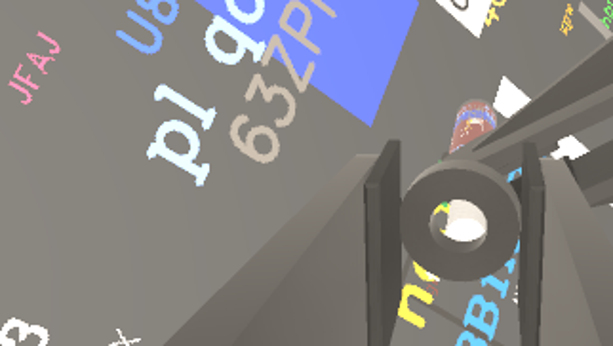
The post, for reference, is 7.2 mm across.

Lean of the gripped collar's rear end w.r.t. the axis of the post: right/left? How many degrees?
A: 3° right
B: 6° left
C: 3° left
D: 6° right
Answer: B
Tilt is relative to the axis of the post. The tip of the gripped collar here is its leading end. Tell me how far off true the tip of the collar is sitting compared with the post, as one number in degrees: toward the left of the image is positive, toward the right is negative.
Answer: -6°
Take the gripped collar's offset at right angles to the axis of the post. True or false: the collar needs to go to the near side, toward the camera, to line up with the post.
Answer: False
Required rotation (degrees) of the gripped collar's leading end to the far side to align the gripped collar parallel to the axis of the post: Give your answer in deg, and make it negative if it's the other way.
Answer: 6
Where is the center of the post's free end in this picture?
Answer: (465, 237)
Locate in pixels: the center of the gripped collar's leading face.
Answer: (462, 215)
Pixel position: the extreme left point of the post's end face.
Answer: (445, 235)
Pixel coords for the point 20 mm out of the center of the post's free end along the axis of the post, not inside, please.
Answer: (461, 278)
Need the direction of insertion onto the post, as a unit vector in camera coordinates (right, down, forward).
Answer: [0.03, -0.30, 0.95]
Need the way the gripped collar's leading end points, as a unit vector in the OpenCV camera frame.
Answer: [0.14, -0.39, 0.91]
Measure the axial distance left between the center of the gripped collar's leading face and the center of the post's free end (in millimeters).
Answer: 27.0 mm
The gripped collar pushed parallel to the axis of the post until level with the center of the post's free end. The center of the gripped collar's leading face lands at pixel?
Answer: (467, 169)
